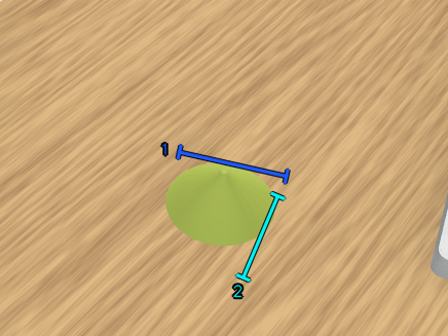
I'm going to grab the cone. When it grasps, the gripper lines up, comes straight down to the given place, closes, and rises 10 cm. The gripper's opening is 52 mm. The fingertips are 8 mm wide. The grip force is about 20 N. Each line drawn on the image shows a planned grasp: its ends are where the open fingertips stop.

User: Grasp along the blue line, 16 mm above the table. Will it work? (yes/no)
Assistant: no
